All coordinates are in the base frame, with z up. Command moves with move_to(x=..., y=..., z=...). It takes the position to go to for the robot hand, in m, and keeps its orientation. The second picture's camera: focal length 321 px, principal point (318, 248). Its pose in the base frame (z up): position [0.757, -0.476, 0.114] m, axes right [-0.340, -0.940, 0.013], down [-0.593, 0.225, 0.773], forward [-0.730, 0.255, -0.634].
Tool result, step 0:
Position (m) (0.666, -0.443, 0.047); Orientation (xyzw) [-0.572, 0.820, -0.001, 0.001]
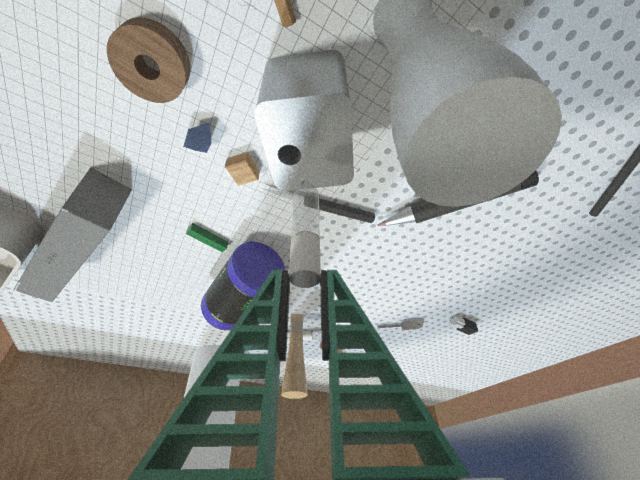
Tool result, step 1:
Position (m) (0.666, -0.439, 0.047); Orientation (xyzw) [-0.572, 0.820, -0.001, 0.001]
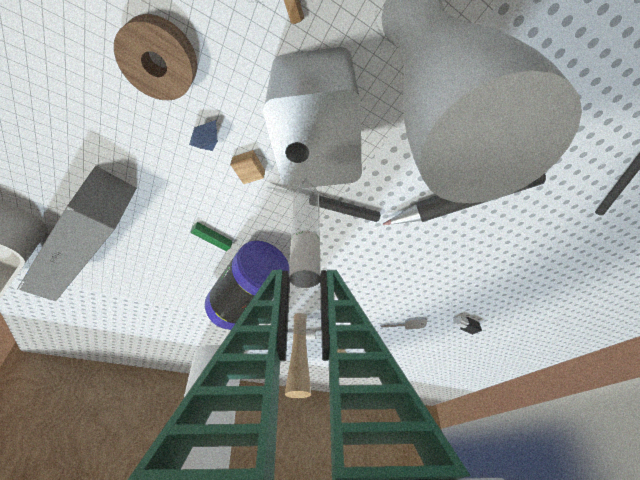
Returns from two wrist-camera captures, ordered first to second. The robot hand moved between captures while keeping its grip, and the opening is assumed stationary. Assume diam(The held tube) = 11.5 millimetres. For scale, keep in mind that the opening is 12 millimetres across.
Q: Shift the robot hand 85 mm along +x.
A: move_to(x=0.751, y=-0.439, z=0.047)
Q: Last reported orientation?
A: [-0.572, 0.820, -0.001, 0.001]
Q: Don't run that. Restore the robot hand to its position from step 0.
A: move_to(x=0.666, y=-0.443, z=0.047)
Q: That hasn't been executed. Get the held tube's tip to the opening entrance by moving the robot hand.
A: move_to(x=0.672, y=-0.436, z=0.032)
